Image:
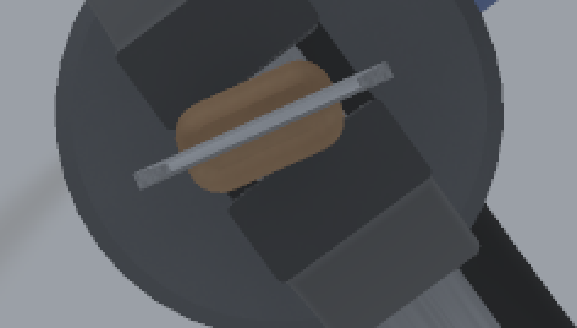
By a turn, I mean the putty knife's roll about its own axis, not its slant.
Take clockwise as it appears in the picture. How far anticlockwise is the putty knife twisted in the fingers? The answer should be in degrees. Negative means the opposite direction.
-12

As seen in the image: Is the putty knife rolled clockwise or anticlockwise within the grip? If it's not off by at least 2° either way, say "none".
clockwise

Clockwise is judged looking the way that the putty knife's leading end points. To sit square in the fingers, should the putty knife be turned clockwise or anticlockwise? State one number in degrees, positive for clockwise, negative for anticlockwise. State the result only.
+12
